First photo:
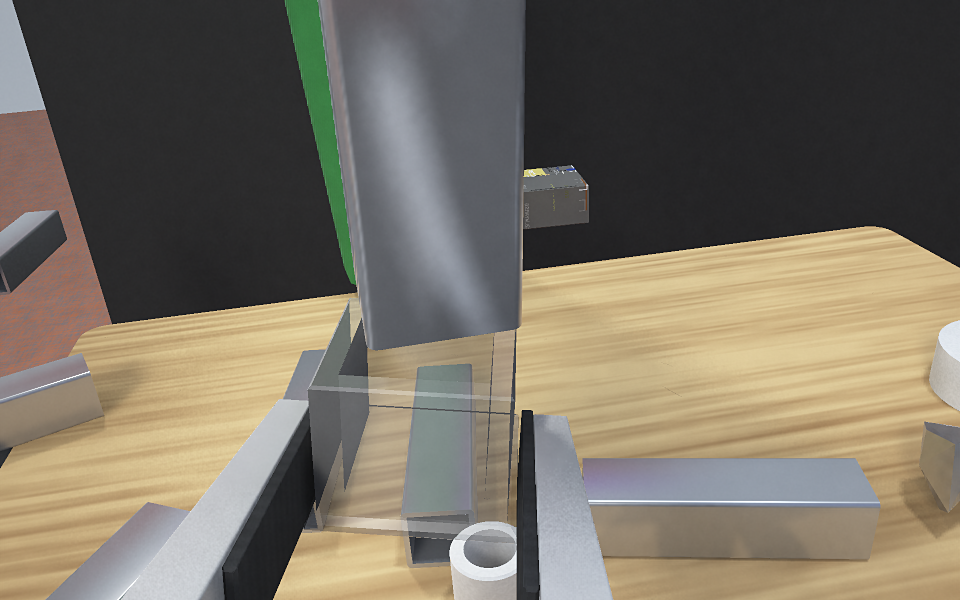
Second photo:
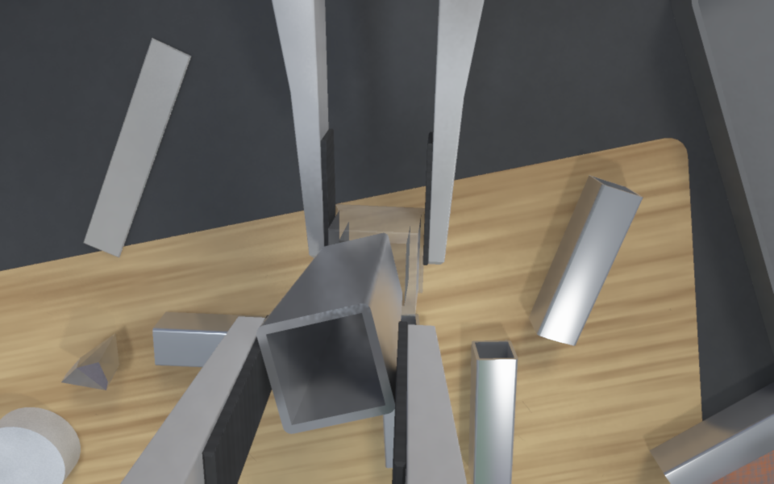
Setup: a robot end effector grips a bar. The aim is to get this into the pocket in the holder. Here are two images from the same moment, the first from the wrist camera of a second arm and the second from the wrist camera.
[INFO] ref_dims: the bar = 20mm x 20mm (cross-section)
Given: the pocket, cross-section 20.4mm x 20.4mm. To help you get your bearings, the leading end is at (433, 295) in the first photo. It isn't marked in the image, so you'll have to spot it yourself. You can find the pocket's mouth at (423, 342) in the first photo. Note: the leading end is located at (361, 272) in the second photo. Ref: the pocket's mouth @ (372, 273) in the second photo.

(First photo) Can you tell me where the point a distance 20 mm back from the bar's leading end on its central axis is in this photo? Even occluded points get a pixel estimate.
(424, 159)
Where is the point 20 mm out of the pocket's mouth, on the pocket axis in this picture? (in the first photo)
(423, 211)
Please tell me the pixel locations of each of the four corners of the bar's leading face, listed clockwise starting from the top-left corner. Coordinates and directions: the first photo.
(353, 266), (489, 248), (524, 328), (367, 352)
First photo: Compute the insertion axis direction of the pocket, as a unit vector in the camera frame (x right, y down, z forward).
[-0.04, 0.90, 0.44]
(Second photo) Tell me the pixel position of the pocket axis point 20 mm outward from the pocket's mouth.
(363, 300)
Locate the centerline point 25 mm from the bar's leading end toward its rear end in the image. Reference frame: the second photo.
(353, 294)
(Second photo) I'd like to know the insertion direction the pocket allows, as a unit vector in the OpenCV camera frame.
[0.10, -0.32, 0.94]
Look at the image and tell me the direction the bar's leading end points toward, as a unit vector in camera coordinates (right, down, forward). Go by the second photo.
[0.04, -0.17, 0.98]
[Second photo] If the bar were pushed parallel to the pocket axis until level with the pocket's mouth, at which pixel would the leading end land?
(366, 261)
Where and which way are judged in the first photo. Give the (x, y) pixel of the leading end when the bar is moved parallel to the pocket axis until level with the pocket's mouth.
(433, 356)
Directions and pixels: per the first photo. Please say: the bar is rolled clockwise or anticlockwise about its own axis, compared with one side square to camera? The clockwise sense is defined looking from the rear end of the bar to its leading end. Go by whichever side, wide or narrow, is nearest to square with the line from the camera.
anticlockwise
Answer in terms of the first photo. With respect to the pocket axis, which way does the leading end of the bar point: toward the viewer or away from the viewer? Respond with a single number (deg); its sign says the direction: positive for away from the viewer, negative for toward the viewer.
9
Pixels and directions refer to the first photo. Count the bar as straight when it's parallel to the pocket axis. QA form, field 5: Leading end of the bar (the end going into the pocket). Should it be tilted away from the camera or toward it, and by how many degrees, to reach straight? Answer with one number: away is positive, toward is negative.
-9°
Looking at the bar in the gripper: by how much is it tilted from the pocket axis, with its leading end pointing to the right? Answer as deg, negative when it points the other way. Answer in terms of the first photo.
4
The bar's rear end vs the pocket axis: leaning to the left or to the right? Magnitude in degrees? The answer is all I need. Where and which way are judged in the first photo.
4° left
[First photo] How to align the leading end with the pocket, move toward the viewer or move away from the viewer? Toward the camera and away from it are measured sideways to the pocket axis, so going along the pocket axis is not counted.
away
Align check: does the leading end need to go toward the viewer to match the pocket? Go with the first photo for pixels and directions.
no
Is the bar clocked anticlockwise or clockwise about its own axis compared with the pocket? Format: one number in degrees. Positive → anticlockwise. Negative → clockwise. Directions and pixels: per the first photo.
15
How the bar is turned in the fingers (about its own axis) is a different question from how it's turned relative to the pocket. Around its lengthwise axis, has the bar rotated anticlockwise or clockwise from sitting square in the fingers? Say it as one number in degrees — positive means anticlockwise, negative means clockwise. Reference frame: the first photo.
16
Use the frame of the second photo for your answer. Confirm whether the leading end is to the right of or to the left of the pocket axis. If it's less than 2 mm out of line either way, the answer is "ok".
left
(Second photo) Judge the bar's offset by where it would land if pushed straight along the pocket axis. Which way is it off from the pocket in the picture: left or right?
Left
